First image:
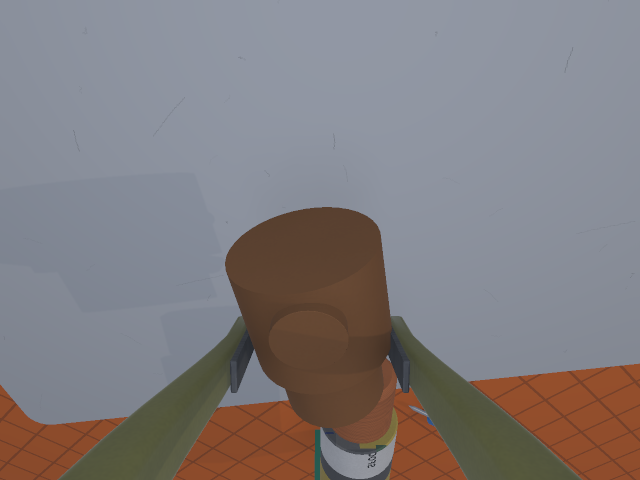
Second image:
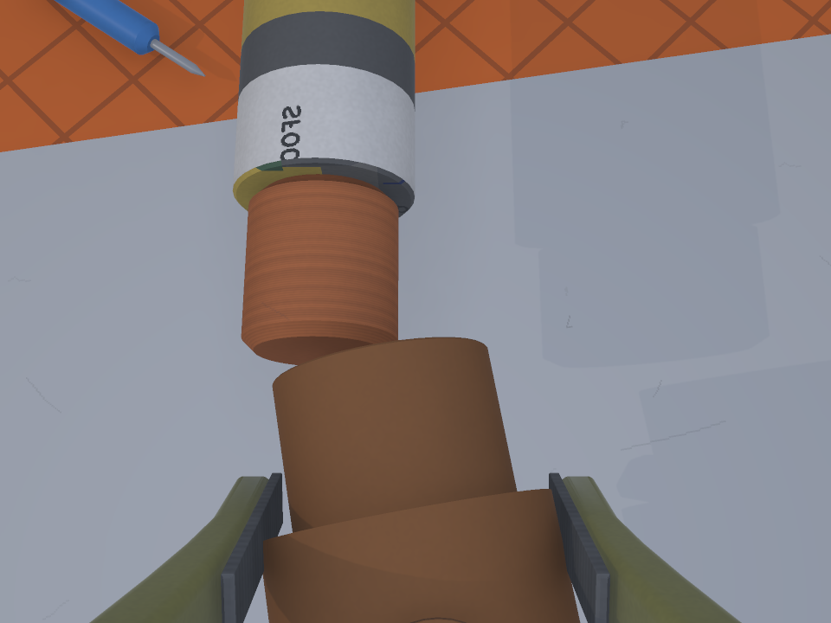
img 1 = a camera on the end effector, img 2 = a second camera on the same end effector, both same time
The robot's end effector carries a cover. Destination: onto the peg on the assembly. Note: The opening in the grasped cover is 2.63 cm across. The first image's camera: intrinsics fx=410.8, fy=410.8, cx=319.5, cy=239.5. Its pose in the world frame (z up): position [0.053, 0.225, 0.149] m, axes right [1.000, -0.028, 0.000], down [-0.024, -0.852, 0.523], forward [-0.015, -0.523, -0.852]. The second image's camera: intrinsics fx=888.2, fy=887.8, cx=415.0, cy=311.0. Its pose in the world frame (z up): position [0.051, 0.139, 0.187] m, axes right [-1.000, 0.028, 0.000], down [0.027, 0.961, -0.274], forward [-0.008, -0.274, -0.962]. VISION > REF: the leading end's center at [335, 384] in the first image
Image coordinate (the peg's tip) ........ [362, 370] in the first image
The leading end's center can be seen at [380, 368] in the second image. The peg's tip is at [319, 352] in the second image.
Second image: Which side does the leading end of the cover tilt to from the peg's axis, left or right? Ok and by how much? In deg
10° left
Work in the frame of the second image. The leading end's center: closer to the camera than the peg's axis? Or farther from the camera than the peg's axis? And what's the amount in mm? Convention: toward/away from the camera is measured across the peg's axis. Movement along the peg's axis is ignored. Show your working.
The second image: leading end at [380, 368], peg at [319, 352]
The first image: leading end at [335, 384], peg at [362, 370]
Let g be the gap along the axis, d the offset away from the second image's camera, and s the offset to the right in the second image
s ≈ 9.6 mm
In the second image it looks 2.1 mm out along the axis: 0.97 g + 0.23 d - 0.01 s = 2.1
In the first image it looks -5.5 mm out along the axis: 0.66 g + 0.75 d - 0.06 s = -5.5
Solving: g = 4.8 mm, d = -10.8 mm
Final answer: 10.8 mm closer
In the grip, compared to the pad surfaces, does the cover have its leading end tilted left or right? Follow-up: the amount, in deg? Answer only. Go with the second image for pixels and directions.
10° left
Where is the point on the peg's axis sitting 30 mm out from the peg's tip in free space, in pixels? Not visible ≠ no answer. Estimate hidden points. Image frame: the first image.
[367, 308]
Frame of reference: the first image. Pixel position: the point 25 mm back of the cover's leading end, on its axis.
[322, 331]
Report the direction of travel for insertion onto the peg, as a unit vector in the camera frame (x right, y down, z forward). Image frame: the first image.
[0.00, 0.85, 0.52]
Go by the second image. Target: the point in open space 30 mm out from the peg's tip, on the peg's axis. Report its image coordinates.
[314, 541]
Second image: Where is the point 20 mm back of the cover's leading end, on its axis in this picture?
[403, 500]
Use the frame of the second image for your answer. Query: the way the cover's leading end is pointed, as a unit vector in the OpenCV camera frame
[-0.18, -0.95, 0.26]
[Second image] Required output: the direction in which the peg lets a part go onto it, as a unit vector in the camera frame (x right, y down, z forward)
[0.00, -0.96, 0.27]
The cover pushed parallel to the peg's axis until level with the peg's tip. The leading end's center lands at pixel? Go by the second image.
[381, 337]
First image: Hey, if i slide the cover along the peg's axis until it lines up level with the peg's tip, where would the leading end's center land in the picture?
[335, 393]
